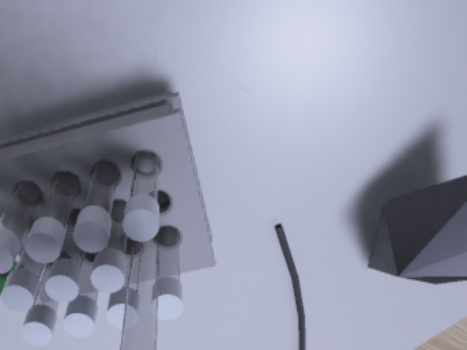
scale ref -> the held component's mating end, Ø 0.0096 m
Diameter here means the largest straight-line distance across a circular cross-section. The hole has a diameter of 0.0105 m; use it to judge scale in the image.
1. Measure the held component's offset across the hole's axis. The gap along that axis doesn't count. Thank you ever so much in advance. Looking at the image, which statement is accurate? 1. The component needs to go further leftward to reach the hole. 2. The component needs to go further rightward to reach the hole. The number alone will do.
2
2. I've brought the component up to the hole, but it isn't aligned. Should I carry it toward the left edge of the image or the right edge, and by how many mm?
The right edge, 3.5 mm
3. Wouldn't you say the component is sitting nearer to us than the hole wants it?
Yes
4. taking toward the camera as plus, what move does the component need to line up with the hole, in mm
-3.7 mm
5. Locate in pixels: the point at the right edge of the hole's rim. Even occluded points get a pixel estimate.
(170, 203)
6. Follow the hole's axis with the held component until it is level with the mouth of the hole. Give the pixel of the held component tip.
(149, 194)
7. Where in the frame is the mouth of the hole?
(157, 203)
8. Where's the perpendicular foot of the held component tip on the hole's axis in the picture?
(155, 260)
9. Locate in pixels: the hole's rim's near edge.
(158, 191)
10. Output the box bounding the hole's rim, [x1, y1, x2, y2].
[145, 191, 170, 214]
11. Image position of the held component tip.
(145, 250)
